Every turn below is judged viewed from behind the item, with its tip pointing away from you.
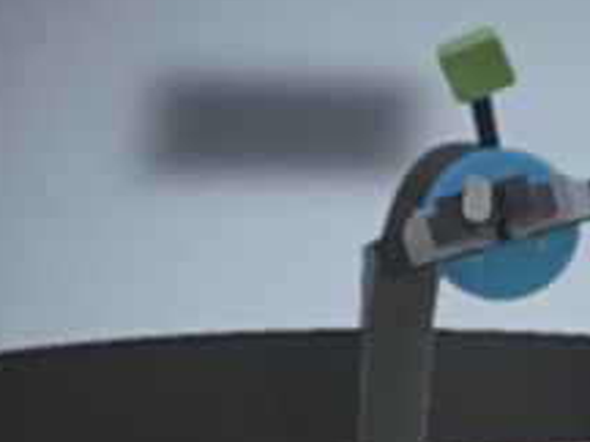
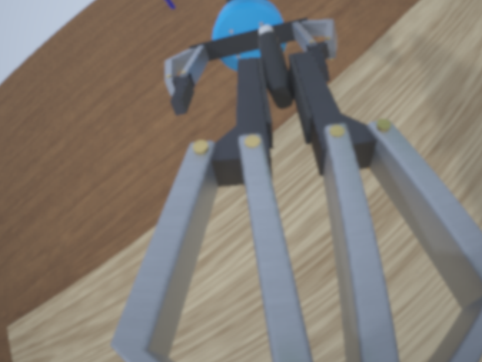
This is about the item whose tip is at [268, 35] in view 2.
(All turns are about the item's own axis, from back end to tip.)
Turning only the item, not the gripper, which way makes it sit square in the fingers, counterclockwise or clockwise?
Clockwise
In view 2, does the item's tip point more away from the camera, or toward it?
Away
